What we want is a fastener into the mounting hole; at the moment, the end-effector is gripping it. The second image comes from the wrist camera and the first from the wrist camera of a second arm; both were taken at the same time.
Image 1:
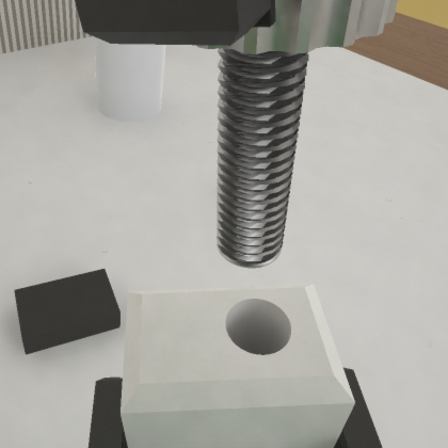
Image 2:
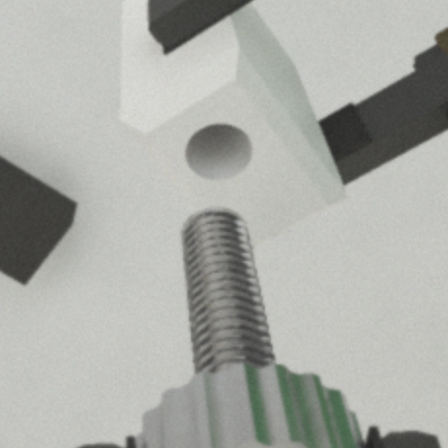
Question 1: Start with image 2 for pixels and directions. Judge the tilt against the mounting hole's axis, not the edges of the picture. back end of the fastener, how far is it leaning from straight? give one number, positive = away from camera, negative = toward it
+2°

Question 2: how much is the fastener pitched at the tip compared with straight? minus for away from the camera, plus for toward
+2°

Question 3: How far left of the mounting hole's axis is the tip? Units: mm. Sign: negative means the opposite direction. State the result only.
+2.1

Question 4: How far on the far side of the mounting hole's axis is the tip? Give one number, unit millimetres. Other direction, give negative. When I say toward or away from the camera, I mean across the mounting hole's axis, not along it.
+2.8

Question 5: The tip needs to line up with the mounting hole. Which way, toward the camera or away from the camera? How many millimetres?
2.8 mm toward

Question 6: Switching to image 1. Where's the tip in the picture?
[248, 245]

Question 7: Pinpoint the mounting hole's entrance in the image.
[258, 325]

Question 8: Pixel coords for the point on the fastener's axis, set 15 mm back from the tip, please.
[256, 138]

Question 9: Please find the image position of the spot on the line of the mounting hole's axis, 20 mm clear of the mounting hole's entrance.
[276, 211]

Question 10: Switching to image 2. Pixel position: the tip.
[214, 232]

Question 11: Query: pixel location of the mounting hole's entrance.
[218, 152]

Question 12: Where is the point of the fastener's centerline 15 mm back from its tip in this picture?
[229, 330]

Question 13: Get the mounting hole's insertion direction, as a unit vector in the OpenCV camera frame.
[-0.01, -0.47, 0.88]

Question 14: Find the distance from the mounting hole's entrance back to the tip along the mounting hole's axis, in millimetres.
12.0

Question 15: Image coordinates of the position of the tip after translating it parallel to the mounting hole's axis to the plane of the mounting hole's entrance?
[205, 173]

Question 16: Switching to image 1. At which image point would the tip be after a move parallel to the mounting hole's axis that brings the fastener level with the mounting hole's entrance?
[241, 306]

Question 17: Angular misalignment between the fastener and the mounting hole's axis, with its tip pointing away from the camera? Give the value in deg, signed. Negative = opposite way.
0

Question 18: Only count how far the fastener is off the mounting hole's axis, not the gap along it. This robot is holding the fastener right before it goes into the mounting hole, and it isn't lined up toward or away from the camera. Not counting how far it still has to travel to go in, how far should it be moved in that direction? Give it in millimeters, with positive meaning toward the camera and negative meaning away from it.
+2.5 mm

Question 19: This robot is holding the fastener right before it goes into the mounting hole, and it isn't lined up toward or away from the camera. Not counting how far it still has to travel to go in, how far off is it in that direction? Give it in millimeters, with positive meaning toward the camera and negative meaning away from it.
-2.5 mm

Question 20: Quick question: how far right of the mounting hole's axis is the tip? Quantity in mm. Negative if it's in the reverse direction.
-2.5

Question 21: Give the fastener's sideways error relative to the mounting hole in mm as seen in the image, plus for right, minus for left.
-2.5 mm
